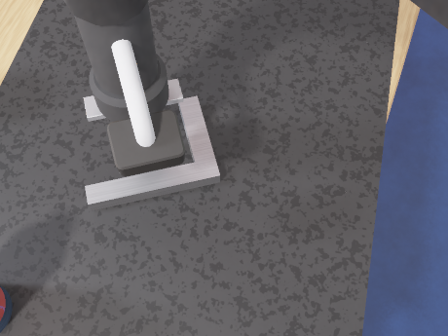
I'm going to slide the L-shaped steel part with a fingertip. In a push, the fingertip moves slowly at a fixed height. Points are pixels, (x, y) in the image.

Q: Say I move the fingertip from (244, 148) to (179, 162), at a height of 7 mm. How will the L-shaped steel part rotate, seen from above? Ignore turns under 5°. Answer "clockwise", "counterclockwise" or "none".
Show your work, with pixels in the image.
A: In the image, it goes mostly left.
The center of mass is at (169, 164).
The push's line passes through the center of mass.
Pushing left, through the center of mass, slides it with almost no turn.
Answer: none
